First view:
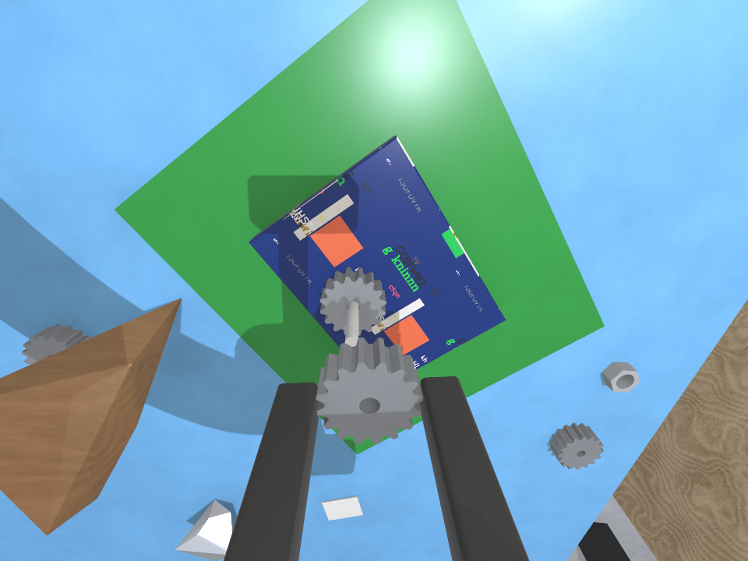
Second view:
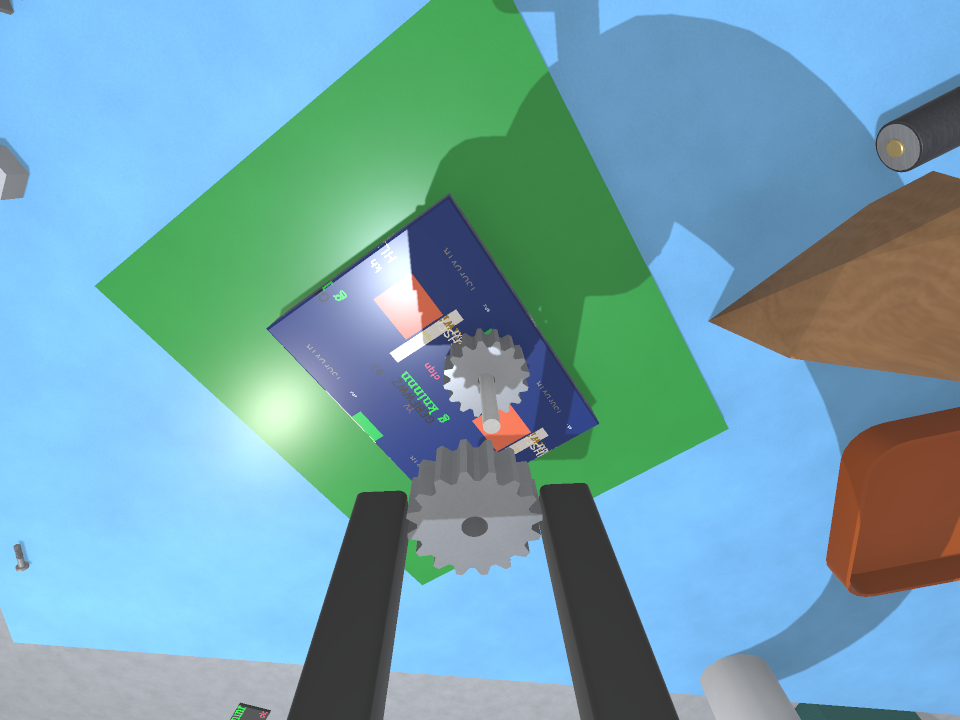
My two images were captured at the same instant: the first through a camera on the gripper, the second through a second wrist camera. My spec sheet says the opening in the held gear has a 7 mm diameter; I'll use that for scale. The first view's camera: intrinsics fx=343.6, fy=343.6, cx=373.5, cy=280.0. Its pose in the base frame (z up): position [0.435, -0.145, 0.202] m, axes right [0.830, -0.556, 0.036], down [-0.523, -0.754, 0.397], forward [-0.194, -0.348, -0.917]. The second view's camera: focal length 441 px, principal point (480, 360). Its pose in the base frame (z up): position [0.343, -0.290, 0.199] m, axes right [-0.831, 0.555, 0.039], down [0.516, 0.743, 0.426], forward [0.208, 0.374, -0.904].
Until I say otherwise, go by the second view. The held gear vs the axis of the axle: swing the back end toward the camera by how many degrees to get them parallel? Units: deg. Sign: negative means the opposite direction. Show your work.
Leading end at (473, 490)
10 mm back along its center line: (474, 515)
If it were straight, that would be at (474, 516)
The difference has a component of 0.4 px toward the camera
At about 2.79 px/mm, that's 0.4 / 2.79 = 0.1 mm
Its back end leans asin(0.1 / 10) = 1° that way, so its leading end points away from the camera
=> -1
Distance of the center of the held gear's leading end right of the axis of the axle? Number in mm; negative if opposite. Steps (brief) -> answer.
Leading end at (473, 490), axle at (491, 426)
Gap along the axis ≈ 28.1 mm
Pushed straight on, it lands at (471, 434)
Its miss has a component of 20.8 px left
Scale that way ≈ 2.88 px/mm
Offset = 20.8 / 2.88 = 7.2 mm
=> -7.2
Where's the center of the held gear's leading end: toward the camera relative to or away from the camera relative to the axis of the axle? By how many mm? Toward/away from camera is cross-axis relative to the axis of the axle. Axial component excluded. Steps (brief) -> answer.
The second view: leading end at (473, 490), axle at (491, 426)
The first view: leading end at (368, 377), axle at (351, 342)
Let g be the gap along the axis, d the offset away from the second view's camera, and s the offset to the right in the second view
s ≈ -7.2 mm
In the second view it looks 17.7 mm out along the axis: 0.56 g + 0.83 d + 0.03 s = 17.7
In the first view it looks 12.6 mm out along the axis: 0.55 g - 0.83 d + 0.1 s = 12.6
Solving: g = 28.1 mm, d = 2.6 mm
=> Away, 2.6 mm
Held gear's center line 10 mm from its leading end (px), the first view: (369, 397)
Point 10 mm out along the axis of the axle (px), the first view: (351, 355)
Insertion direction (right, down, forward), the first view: [-0.04, -0.40, 0.92]
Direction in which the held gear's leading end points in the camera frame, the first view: [-0.04, -0.41, 0.91]
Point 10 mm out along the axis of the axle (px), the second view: (493, 443)
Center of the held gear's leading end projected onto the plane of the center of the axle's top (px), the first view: (367, 336)
